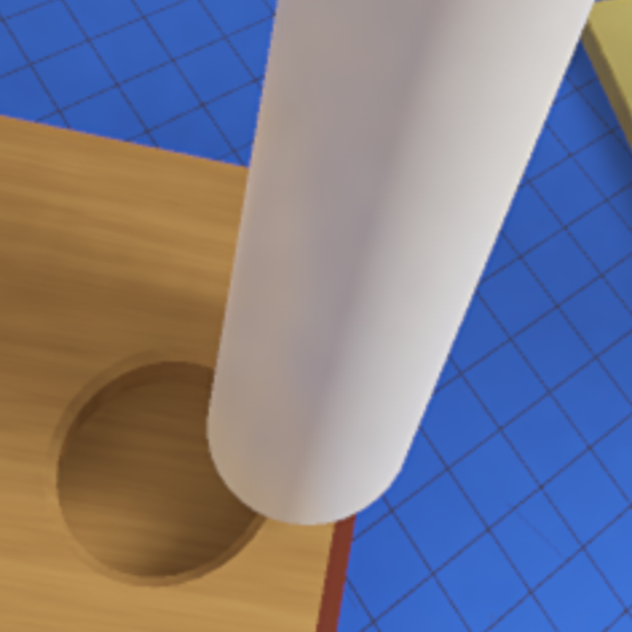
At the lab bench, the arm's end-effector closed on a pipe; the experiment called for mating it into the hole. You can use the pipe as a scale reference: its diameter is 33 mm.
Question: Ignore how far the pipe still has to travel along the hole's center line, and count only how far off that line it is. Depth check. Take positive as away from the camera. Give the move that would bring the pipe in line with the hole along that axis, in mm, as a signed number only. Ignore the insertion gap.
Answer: -10.0
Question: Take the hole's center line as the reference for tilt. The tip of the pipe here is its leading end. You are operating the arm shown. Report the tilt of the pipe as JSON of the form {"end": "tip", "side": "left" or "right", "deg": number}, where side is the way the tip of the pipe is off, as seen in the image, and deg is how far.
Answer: {"end": "tip", "side": "right", "deg": 3}
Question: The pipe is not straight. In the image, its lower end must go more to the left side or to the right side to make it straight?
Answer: left
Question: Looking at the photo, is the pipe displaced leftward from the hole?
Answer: No
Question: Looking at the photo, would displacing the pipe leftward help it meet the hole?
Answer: Yes
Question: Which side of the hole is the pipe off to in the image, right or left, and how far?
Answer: Right, 20.0 mm
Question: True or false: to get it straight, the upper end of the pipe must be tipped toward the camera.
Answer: True
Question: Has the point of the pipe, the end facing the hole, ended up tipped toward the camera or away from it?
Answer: Toward the camera
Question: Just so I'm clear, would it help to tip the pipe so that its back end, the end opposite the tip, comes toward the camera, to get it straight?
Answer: Yes
